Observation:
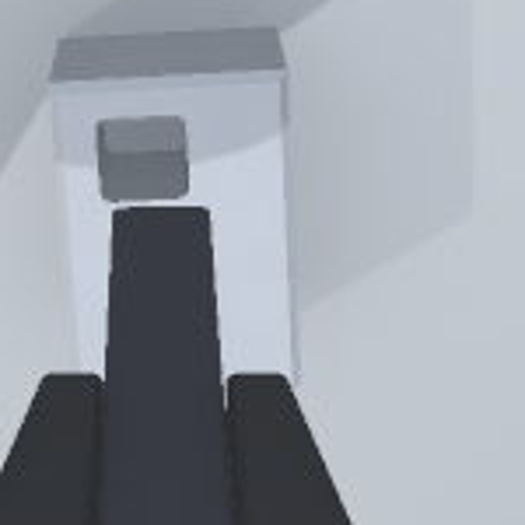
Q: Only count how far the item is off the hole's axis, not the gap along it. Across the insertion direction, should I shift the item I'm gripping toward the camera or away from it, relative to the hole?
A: I should shift it away from the camera.
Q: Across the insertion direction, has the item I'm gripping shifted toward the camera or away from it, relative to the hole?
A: It has shifted toward the camera.
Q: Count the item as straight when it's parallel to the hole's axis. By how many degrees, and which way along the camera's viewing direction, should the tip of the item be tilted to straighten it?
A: 8° away from the camera
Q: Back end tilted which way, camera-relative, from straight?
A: Away from the camera.
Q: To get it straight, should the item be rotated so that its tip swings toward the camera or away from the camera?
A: Away from the camera
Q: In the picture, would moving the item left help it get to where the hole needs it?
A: Yes
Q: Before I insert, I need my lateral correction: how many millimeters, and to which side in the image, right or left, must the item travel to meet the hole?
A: 2.8 mm, left
